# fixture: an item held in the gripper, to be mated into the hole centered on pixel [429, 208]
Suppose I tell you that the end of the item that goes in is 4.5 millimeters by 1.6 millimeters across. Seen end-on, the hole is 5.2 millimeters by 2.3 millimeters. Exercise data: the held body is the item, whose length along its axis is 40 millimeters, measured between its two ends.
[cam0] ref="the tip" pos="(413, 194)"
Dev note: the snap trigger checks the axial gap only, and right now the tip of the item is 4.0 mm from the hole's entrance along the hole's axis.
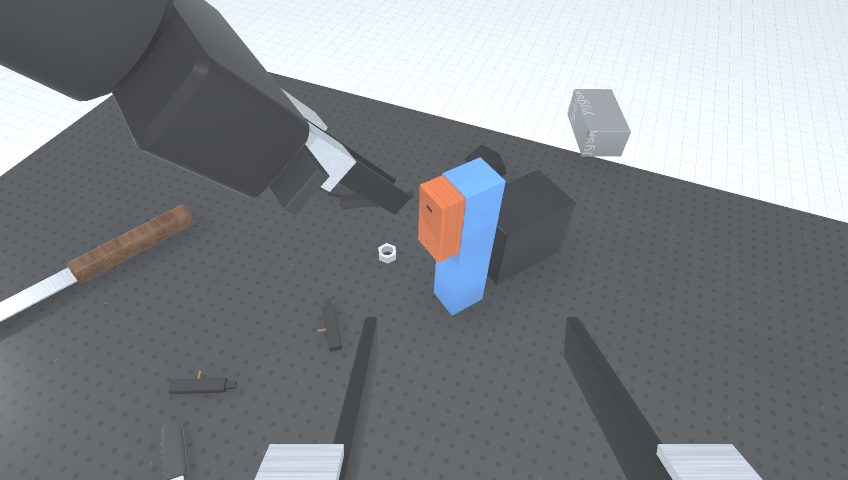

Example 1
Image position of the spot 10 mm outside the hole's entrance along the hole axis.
(413, 215)

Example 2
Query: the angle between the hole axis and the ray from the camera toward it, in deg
66

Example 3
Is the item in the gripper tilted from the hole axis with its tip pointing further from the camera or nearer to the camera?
Nearer

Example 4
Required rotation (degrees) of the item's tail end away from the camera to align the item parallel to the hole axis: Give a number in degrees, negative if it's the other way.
-12

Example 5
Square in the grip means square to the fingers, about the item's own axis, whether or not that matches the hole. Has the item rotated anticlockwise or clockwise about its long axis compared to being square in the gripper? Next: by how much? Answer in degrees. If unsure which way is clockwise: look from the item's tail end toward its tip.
Hard to tell from this view: somewhere between 3° clockwise and 54° anticlockwise. I'd look again from closer, or from another side.

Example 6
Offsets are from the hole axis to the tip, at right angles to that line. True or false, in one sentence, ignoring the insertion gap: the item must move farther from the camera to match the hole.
False, it must not move farther from the camera.

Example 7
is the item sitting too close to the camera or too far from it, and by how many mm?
too far from the camera, 3.4 mm

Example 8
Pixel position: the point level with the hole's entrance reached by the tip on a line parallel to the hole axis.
(419, 192)

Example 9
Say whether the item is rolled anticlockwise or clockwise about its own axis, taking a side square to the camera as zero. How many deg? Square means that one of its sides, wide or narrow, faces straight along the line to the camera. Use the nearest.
Can't tell exactly from this view: probably between 71° clockwise and 14° clockwise. A closer look or another angle would help.

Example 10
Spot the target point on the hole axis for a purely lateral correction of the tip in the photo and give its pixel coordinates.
(423, 211)

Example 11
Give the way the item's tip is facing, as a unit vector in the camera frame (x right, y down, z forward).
[0.98, -0.12, 0.18]

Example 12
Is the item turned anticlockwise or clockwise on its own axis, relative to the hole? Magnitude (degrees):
Can't tell exactly from this view: somewhere between 29° clockwise and 28° anticlockwise. I'd look again from closer, or from another side.
